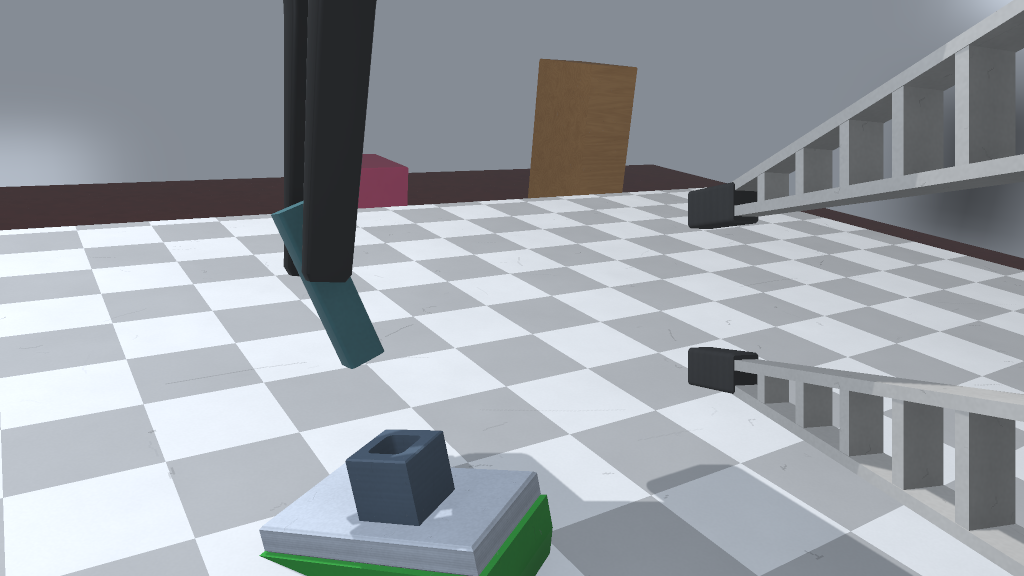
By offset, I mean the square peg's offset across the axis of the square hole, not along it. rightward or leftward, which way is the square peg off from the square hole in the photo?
leftward
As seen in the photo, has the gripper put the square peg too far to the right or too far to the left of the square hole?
It has put it too far to the left.
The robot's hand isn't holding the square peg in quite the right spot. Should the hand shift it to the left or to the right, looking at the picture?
It should shift it to the right.
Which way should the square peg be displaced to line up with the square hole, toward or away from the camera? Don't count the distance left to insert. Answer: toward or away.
toward
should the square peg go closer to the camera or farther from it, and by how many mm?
closer to the camera, 2.5 mm
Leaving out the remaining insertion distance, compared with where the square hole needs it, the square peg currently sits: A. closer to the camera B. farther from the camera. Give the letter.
B
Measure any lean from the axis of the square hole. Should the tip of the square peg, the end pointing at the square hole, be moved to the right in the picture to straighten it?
No
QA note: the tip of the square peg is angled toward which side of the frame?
Right
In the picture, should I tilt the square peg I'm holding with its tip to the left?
Yes
